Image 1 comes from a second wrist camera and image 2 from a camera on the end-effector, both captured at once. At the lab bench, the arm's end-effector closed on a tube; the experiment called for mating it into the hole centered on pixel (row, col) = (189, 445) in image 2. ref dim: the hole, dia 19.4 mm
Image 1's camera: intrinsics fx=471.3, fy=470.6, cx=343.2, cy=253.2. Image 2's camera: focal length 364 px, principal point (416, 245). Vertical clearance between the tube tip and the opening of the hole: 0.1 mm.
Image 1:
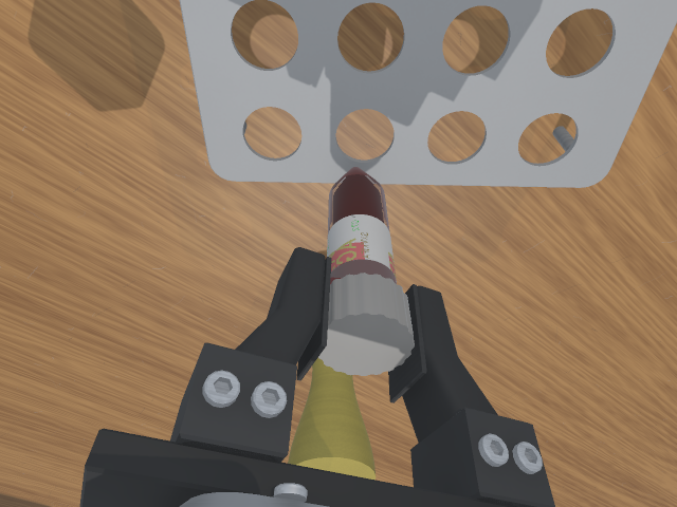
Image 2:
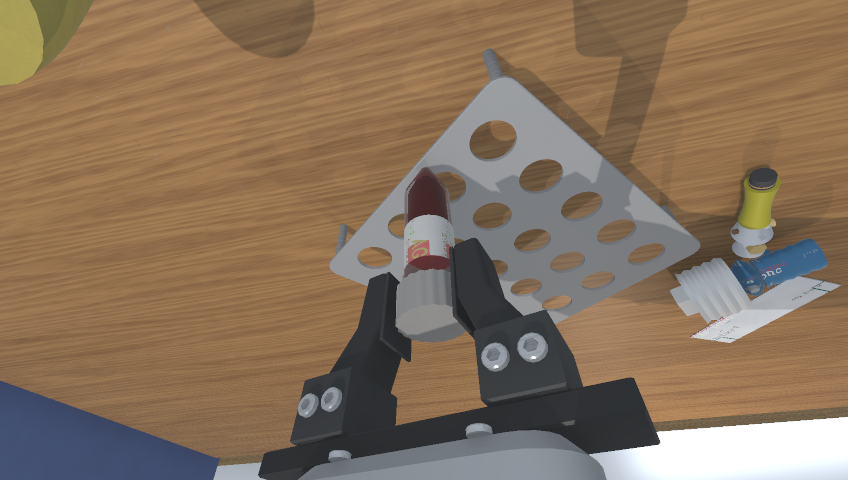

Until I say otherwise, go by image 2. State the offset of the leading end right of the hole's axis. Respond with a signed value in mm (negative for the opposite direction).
-8.2

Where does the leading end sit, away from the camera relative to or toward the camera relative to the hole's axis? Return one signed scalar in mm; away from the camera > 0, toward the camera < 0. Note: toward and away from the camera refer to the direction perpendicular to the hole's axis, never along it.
-11.0

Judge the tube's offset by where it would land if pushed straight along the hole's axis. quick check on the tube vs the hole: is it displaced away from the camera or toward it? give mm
toward the camera, 11.0 mm

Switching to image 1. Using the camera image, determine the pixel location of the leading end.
(355, 172)

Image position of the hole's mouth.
(365, 136)

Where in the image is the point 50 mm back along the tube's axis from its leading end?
(360, 268)

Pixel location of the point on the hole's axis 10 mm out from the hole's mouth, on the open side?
(366, 151)

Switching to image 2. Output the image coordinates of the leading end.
(425, 171)

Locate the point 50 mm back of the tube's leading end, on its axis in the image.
(429, 258)

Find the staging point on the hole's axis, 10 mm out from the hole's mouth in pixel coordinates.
(446, 203)

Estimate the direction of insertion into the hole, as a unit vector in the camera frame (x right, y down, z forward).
[-0.02, -0.74, 0.67]

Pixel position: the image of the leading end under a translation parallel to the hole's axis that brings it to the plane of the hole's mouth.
(425, 171)

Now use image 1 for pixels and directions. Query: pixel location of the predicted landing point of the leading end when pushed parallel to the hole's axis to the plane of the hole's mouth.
(355, 172)

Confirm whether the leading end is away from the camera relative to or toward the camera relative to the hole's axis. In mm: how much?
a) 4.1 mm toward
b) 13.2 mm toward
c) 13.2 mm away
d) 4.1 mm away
c

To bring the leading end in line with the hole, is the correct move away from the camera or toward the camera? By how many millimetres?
Toward, 13.2 mm
